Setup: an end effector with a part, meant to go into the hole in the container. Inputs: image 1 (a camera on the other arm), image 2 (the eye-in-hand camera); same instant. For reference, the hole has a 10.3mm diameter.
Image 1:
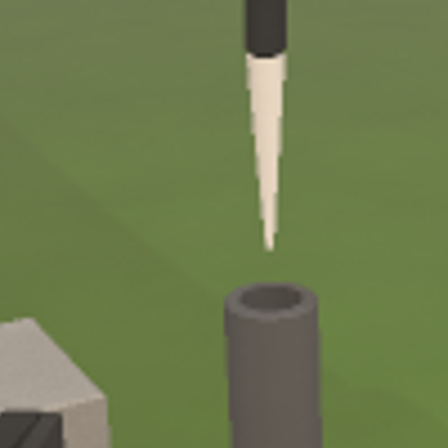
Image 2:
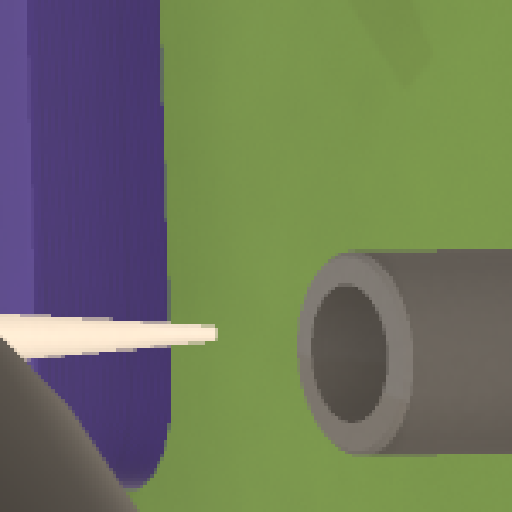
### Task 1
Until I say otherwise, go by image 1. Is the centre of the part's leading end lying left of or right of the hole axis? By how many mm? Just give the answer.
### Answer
0.1 mm right
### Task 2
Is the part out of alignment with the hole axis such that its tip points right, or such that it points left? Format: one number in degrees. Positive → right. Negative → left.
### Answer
-0.2
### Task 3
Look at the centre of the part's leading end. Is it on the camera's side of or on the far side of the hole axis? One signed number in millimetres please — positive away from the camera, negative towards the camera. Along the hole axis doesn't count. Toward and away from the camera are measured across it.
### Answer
-2.1
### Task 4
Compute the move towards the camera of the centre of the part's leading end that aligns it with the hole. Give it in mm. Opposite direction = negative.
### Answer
-2.1
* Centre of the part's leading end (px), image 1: (269, 247)
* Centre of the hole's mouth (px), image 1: (270, 298)
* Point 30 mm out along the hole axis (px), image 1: (265, 116)
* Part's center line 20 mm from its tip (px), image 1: (267, 123)
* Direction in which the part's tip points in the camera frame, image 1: [-0.02, 0.94, 0.33]
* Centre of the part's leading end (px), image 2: (213, 333)
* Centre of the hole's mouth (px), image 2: (347, 353)
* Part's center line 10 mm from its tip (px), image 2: (81, 336)
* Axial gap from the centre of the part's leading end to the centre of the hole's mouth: 9.5 mm
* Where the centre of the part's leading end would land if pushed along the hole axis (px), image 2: (337, 331)
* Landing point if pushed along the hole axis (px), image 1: (271, 303)
